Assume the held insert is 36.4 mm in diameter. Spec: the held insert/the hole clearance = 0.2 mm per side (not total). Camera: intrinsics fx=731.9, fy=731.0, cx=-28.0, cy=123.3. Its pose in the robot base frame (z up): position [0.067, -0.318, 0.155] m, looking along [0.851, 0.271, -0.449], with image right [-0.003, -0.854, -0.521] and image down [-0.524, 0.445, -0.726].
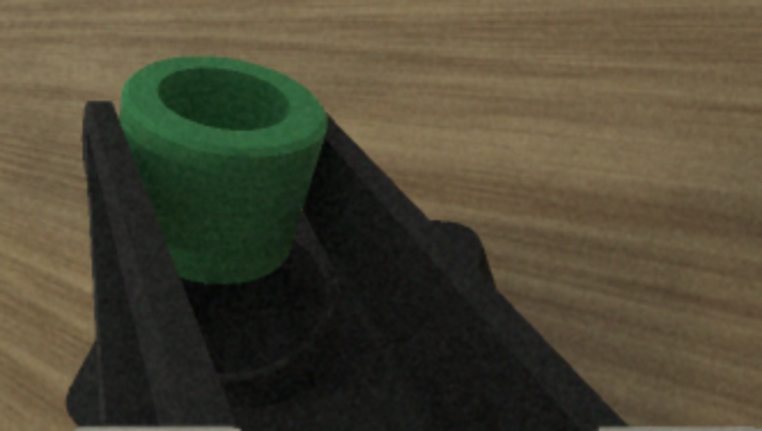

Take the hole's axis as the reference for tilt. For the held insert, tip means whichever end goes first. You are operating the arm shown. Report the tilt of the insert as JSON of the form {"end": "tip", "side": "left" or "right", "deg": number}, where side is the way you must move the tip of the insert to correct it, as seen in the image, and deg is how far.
{"end": "tip", "side": "right", "deg": 31}
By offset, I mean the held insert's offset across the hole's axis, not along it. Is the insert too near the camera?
No
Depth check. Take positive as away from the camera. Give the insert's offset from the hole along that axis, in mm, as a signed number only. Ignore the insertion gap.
+4
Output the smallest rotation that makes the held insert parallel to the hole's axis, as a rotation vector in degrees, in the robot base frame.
[-31, 0, 0]
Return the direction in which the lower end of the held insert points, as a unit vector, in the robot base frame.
[0.00, 0.52, -0.85]
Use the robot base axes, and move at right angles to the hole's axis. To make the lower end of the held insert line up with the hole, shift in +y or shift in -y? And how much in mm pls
+y, 1 mm
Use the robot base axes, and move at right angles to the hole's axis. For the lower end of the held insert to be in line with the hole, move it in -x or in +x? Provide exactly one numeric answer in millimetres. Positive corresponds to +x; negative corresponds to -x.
-4
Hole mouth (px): [233, 297]
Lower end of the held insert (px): [197, 220]
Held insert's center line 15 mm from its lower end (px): [209, 160]
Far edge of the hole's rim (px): [202, 243]
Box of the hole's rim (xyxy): [152, 231, 325, 373]
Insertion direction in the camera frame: [0.52, 0.73, 0.45]
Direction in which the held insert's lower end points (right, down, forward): [0.00, 0.85, 0.52]
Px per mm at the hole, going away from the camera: 3.7
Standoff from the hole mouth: 20 mm
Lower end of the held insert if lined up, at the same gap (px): [197, 236]
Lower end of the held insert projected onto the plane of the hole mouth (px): [232, 282]
